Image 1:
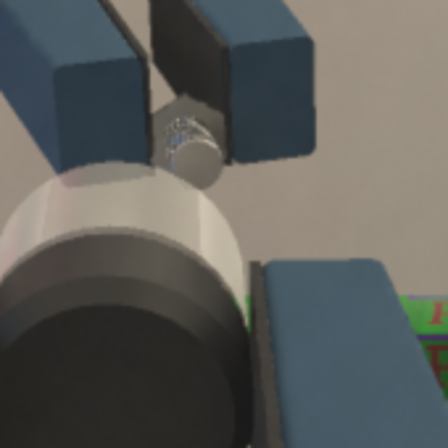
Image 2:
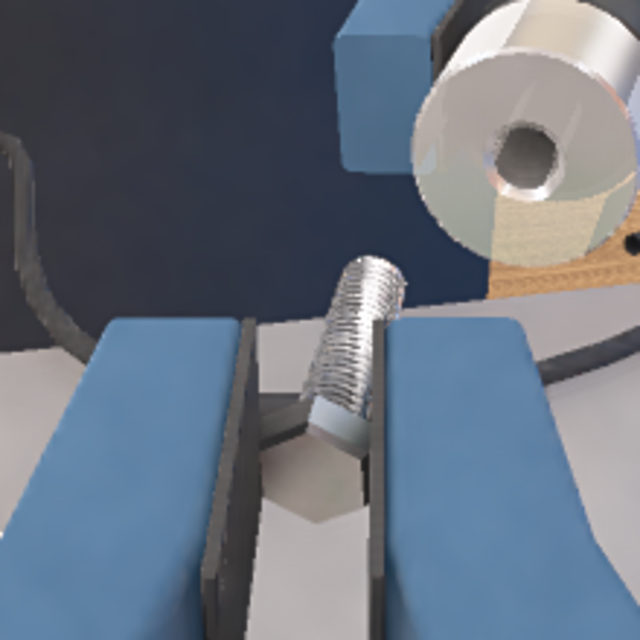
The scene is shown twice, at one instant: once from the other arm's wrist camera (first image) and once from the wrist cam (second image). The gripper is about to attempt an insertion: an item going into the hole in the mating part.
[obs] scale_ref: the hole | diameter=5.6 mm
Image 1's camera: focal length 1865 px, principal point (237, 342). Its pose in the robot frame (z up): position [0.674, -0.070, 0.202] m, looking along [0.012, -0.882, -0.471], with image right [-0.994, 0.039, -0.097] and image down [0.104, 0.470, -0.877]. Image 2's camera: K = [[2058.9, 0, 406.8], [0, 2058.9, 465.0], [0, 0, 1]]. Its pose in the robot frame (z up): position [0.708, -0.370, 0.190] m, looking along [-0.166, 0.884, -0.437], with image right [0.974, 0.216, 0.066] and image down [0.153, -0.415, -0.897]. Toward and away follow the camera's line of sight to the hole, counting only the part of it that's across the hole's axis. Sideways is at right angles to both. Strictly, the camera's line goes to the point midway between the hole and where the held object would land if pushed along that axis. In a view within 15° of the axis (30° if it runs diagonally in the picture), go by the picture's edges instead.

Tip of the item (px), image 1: (197, 164)
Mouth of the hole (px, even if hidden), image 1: (118, 279)
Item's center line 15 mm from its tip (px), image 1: (189, 144)
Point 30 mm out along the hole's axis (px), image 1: (126, 160)
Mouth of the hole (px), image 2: (524, 161)
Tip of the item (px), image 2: (373, 282)
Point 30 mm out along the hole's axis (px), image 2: (453, 308)
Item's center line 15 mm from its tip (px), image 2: (334, 407)
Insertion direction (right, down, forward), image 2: [0.22, -0.48, 0.85]
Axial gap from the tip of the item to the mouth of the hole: 27.1 mm
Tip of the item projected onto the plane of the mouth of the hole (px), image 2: (448, 154)
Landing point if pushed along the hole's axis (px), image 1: (201, 273)

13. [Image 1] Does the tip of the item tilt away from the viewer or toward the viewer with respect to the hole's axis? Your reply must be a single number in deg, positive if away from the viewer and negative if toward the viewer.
-11

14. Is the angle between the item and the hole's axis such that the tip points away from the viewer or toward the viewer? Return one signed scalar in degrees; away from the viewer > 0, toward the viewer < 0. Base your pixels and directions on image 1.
-11

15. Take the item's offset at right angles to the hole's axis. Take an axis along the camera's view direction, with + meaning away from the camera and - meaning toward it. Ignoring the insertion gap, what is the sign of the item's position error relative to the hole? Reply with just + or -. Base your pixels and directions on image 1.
-

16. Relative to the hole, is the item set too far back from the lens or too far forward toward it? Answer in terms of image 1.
Too far forward toward the lens, 0.7 mm.

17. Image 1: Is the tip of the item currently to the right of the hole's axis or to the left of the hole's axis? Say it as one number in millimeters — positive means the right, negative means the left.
6.6

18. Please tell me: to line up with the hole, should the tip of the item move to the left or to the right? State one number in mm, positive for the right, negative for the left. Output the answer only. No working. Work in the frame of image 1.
-6.6

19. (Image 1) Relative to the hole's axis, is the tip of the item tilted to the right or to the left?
Right

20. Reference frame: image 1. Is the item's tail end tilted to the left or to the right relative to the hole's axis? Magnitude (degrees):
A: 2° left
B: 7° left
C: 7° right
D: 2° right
A
